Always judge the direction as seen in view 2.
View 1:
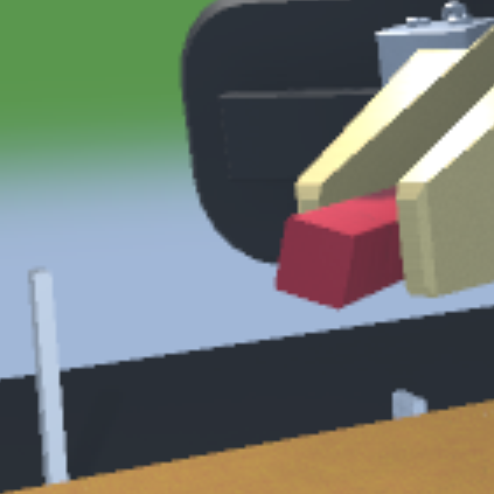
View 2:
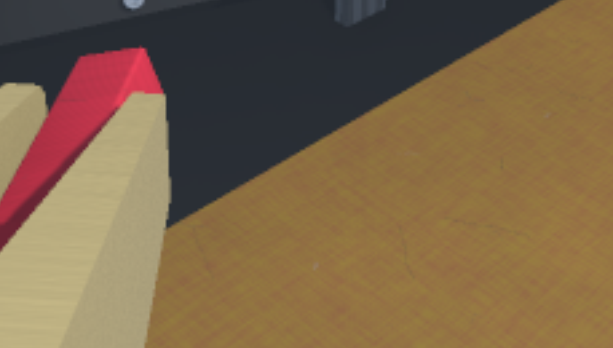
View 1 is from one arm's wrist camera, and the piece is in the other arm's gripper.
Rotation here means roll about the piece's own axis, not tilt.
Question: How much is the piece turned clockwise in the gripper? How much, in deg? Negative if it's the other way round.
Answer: -15
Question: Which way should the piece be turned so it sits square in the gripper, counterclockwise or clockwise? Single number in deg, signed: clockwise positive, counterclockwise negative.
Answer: 15
